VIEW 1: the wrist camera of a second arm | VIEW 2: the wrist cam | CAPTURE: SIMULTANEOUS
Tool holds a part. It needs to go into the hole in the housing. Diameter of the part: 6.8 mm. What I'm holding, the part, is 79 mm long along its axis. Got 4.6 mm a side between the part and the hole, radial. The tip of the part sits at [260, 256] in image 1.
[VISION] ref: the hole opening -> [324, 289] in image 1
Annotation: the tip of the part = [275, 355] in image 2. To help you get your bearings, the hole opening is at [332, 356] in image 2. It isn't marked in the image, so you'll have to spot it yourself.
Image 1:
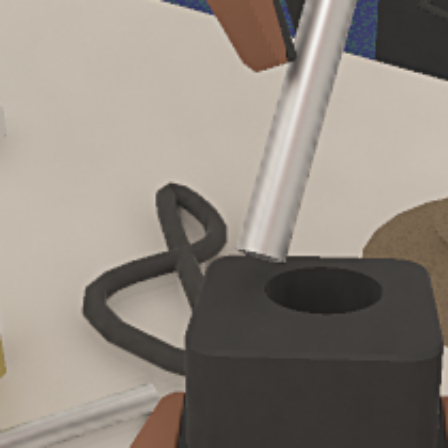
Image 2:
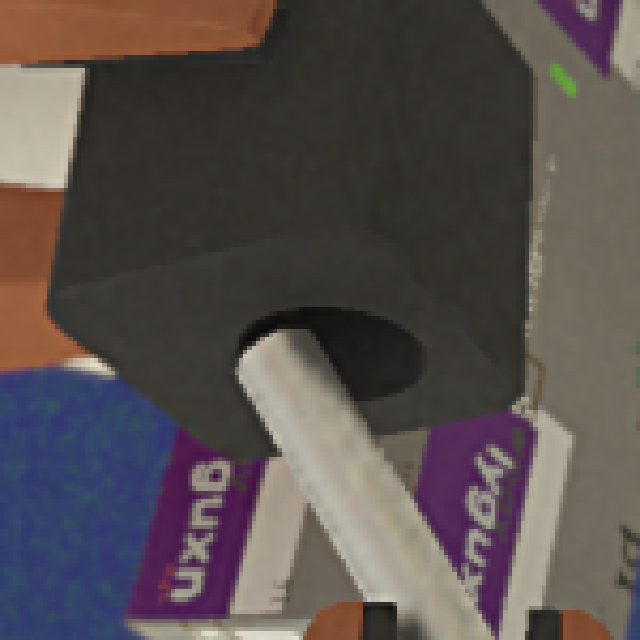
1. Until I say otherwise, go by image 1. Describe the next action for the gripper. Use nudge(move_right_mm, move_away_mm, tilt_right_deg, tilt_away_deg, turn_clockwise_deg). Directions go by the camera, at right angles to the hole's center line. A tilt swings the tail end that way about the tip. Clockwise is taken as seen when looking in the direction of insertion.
nudge(8.6, -0.5, -14, -28, 0)
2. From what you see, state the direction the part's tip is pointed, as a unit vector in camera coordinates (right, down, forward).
[-0.26, 0.96, -0.12]
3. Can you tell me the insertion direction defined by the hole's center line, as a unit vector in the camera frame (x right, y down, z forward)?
[-0.03, 0.93, 0.37]
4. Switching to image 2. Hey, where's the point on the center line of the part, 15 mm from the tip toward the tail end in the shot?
[362, 503]
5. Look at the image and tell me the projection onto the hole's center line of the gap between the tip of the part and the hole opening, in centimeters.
0.5
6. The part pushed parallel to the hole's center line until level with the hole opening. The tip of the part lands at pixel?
[281, 306]
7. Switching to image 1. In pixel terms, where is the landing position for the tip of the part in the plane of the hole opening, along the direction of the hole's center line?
[260, 287]
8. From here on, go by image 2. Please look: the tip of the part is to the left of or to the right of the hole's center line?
left
